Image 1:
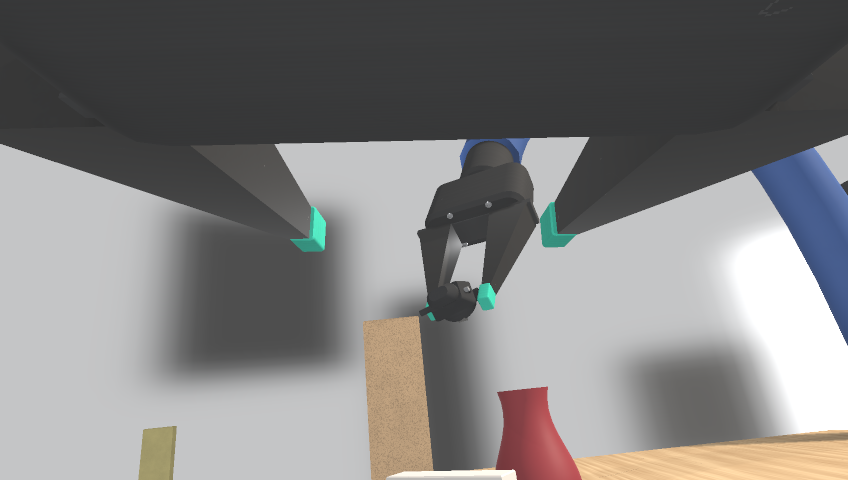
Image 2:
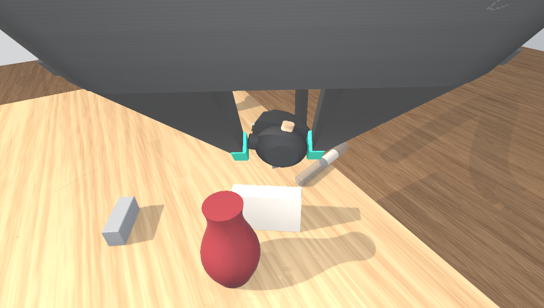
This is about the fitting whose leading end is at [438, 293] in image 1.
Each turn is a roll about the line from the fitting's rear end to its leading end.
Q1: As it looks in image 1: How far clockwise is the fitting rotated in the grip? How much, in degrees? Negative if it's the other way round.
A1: -15
